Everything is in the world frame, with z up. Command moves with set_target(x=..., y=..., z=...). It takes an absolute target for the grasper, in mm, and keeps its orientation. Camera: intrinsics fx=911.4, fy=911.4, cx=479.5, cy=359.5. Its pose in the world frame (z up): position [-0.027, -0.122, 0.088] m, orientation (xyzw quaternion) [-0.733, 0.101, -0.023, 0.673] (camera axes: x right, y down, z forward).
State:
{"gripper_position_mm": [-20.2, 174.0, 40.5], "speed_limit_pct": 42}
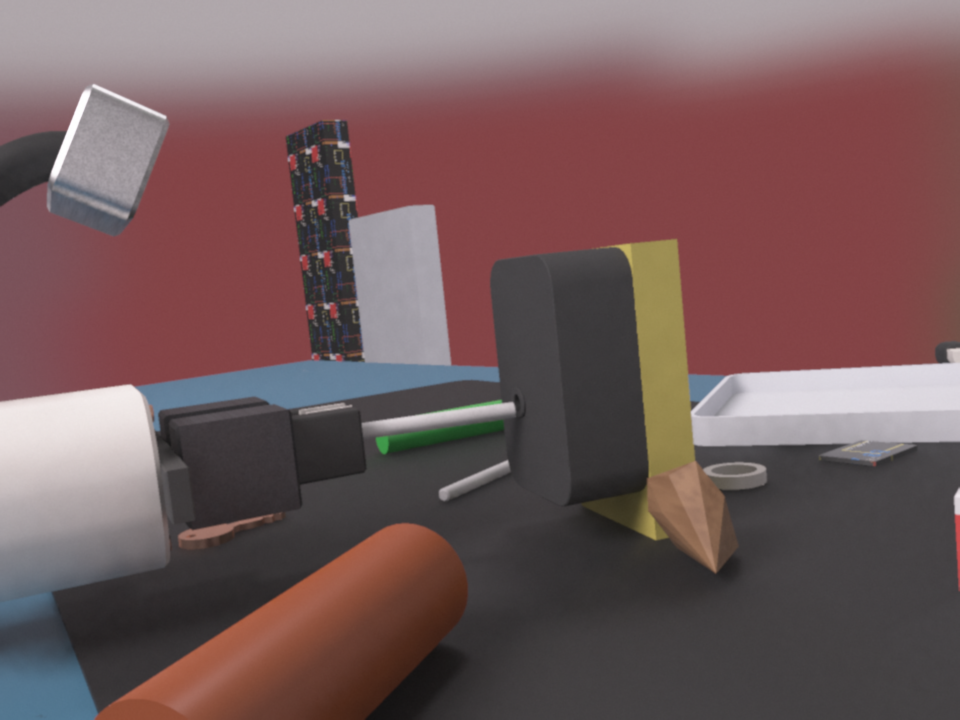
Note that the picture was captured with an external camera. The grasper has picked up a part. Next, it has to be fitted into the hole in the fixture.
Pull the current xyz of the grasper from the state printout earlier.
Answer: [-20.2, 174.0, 40.5]

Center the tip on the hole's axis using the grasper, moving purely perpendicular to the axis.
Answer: set_target(x=-20.0, y=172.6, z=43.0)

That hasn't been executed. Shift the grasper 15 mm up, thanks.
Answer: set_target(x=-20.2, y=174.0, z=55.5)

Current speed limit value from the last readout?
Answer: 42%
